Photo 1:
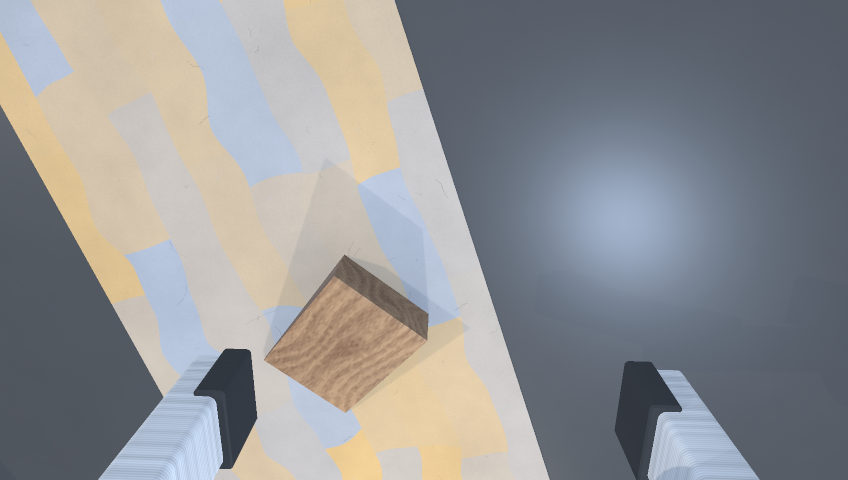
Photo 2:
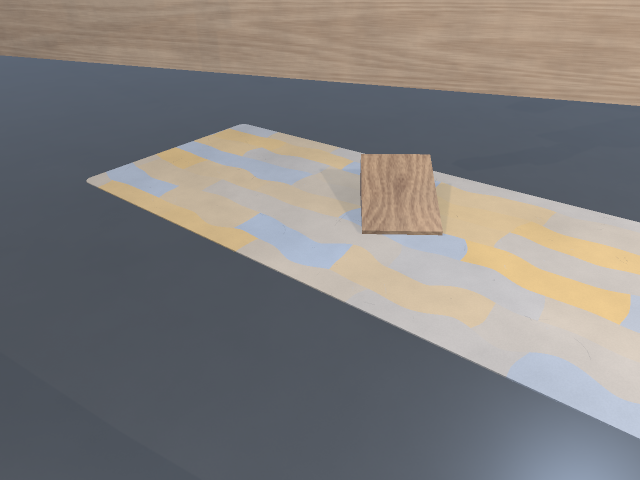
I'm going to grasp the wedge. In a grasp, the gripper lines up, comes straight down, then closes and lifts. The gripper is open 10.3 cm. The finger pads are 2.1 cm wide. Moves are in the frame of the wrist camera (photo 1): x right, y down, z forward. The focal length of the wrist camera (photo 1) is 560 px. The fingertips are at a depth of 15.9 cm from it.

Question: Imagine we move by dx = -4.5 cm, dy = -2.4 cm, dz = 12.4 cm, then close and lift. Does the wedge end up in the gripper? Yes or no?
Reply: No
